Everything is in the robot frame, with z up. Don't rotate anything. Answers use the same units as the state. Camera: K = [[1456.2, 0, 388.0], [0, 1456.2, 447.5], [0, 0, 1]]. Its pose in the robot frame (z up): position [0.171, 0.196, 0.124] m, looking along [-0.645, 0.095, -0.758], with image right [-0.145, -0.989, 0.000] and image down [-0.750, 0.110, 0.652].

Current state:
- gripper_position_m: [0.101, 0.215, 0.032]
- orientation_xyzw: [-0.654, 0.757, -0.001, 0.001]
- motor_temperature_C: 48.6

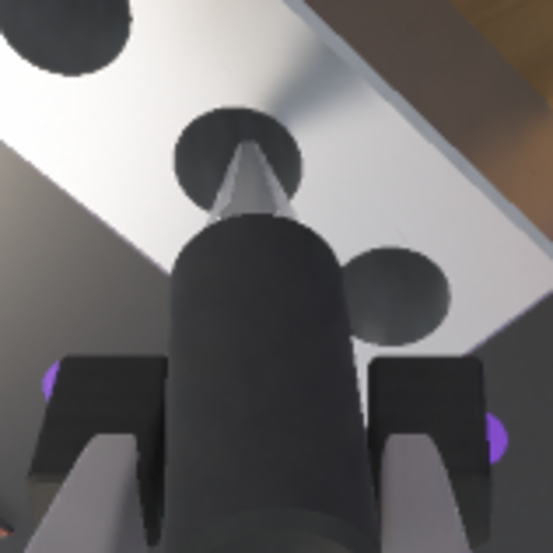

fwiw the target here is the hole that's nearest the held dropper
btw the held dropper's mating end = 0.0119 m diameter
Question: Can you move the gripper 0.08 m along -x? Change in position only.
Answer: [-0.080, 0.000, 0.000]

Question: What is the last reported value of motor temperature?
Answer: 48.6 C

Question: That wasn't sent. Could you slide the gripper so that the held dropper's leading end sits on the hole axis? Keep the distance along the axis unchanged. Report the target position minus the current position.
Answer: [-0.002, 0.002, 0.000]
